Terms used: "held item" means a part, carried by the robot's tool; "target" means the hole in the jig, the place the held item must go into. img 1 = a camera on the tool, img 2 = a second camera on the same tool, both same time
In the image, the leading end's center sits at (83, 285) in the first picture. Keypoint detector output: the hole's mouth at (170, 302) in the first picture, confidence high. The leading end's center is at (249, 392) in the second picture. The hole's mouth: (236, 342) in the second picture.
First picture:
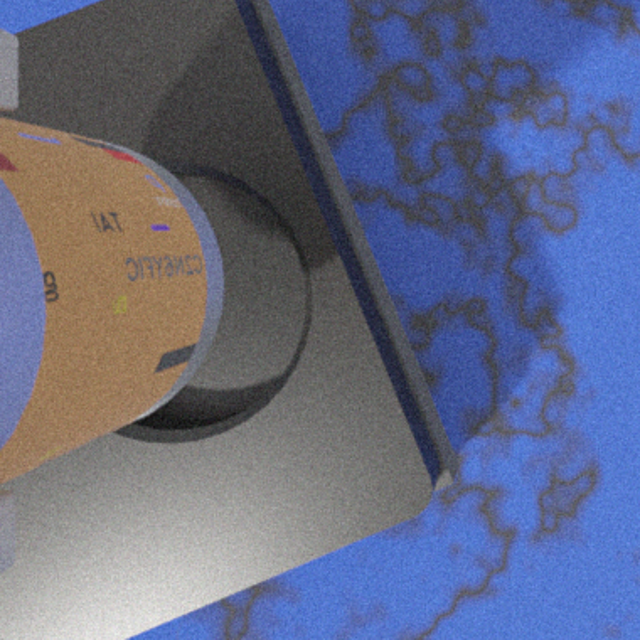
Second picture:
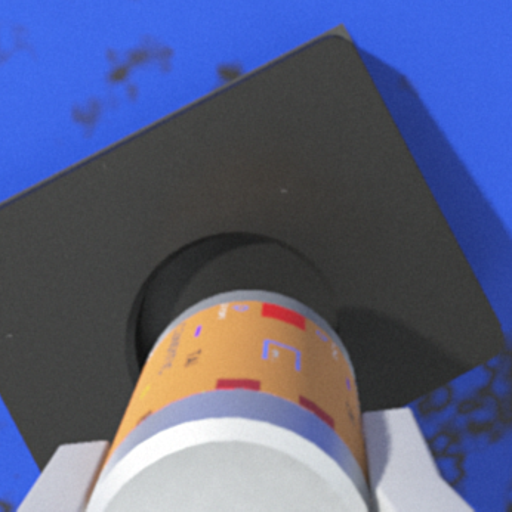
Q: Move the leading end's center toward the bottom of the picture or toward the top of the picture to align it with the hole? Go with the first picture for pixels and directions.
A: down
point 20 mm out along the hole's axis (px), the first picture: (103, 314)
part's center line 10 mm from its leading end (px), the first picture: (34, 290)
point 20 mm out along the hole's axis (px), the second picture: (228, 388)
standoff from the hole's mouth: 23.8 mm
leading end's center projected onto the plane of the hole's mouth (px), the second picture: (256, 338)
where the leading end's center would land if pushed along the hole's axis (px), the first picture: (166, 276)
